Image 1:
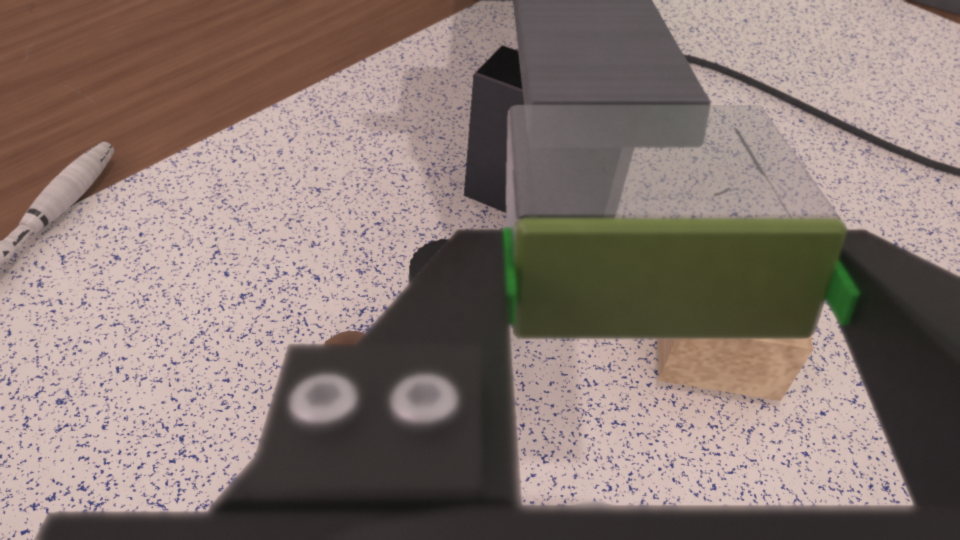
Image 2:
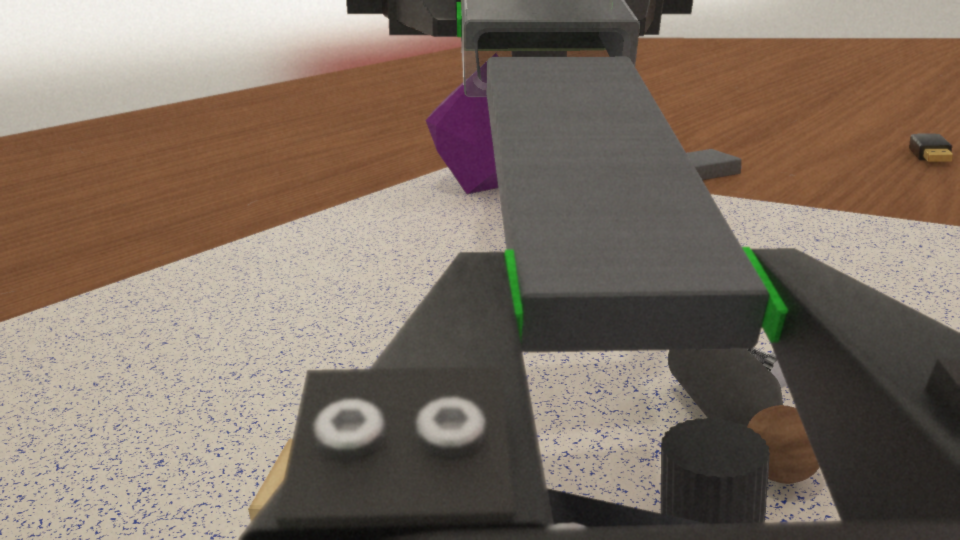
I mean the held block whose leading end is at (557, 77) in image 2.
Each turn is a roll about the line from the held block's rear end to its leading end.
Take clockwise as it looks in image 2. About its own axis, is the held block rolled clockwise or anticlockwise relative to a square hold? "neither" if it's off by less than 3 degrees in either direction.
neither
